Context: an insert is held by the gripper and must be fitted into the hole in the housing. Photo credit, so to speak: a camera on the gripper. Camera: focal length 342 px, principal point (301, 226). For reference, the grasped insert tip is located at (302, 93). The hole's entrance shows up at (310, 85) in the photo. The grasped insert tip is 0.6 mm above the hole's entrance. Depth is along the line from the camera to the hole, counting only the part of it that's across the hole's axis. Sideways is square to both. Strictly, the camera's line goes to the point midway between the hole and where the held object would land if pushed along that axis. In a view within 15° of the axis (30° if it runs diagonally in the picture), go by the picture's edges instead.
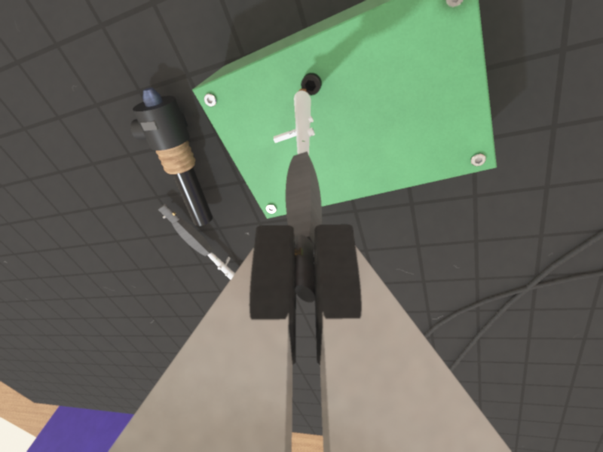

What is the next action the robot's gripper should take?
Swing the insert's tail end 15° to the left, pivoting on its tip. Twist it 3° anticlockwise, as seen from its tail end. Shift the insert 1.0 mm to the right and 3.4 mm nearer to the camera. Then slide it straight in.
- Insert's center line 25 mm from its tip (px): (303, 135)
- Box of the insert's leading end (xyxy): [297, 88, 307, 97]
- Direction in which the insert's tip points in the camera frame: [-0.01, -0.75, 0.67]
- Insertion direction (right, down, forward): [0.21, -0.63, 0.75]
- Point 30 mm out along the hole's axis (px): (288, 122)
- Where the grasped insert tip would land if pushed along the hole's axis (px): (302, 92)
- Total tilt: 15°
